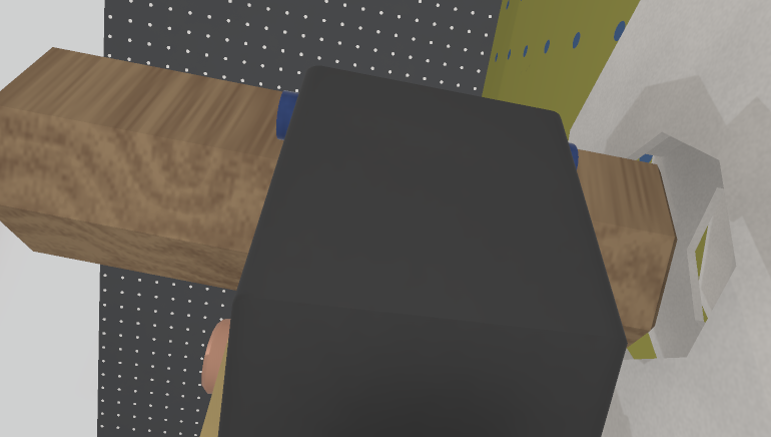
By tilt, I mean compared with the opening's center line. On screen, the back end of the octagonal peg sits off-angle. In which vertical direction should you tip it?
Down
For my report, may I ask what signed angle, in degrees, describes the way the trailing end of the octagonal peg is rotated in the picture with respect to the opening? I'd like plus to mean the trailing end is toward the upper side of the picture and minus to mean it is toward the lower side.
+2°
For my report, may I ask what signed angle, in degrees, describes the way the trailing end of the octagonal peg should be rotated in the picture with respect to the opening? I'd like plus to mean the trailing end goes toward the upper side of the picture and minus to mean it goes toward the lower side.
-2°
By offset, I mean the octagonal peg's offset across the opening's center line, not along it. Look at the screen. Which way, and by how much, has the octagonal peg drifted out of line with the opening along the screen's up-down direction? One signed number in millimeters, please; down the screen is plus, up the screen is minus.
+2.8 mm
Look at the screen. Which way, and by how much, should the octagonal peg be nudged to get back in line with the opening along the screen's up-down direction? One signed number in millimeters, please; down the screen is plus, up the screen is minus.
-2.8 mm
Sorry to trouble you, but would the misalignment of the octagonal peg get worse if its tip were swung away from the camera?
No
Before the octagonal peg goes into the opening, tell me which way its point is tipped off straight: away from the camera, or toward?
Toward
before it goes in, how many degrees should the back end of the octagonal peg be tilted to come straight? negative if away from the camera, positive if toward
+6°
